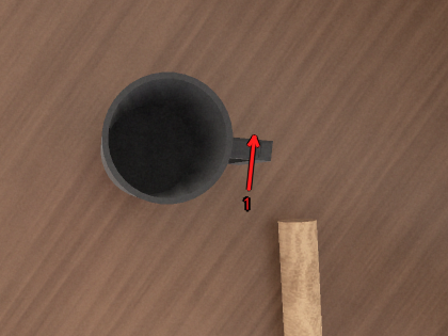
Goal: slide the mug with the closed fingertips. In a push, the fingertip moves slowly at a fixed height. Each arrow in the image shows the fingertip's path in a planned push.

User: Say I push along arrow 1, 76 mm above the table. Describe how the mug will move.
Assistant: It slides, and turns counterclockwise by about 20° (seen from above).

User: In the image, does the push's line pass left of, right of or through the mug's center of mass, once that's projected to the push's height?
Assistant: Right of it

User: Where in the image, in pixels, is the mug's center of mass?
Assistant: [165, 147]

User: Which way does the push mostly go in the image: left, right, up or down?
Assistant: up

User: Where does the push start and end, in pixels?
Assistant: From [248, 189] to [254, 136]
